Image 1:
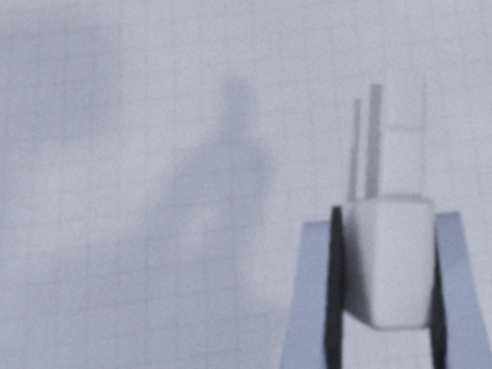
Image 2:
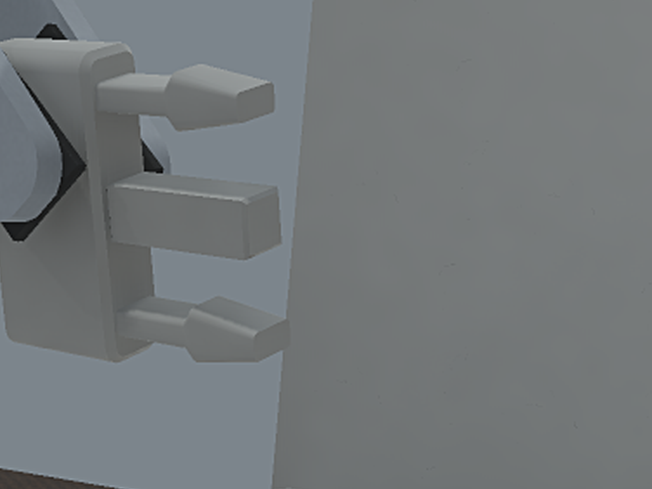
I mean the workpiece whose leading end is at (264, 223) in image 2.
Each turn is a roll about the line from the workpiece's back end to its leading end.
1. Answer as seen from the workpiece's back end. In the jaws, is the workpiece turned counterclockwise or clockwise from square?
clockwise
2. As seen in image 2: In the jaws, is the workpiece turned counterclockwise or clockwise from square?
counterclockwise
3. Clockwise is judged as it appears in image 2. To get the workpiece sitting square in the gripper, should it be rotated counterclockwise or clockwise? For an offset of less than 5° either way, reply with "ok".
clockwise
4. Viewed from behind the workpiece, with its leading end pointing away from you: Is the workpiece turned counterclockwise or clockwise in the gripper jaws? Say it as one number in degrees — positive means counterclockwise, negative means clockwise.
-15
